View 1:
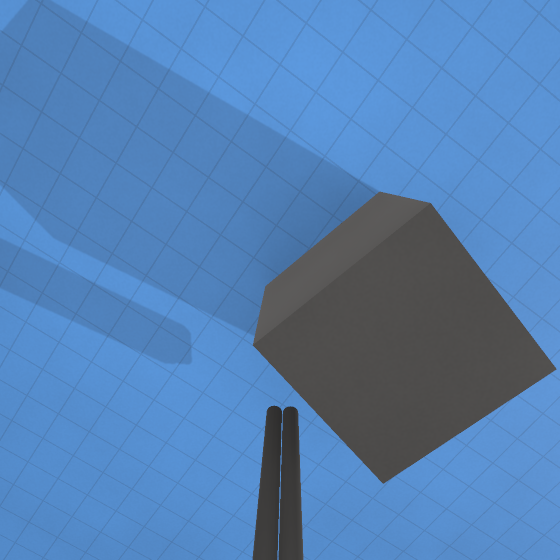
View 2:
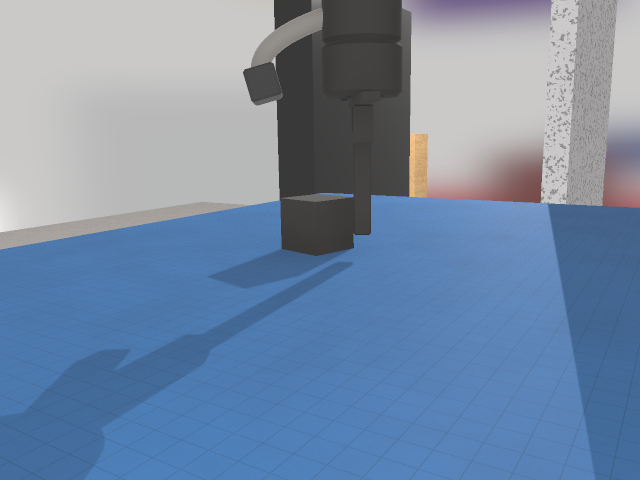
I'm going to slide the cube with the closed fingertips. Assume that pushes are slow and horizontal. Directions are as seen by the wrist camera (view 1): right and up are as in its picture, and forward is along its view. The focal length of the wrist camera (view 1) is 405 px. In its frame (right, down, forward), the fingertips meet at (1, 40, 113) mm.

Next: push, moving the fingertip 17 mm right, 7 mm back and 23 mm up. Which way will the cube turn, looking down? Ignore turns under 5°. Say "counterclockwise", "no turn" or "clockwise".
no turn

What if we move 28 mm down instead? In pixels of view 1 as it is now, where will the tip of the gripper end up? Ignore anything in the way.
(282, 523)
